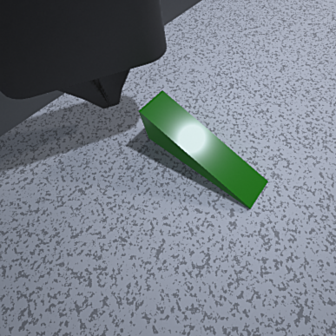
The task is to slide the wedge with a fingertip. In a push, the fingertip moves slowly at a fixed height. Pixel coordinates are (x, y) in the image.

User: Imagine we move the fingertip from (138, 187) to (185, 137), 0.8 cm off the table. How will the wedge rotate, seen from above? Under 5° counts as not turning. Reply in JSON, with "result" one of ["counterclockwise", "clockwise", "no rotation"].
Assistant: {"result": "clockwise"}
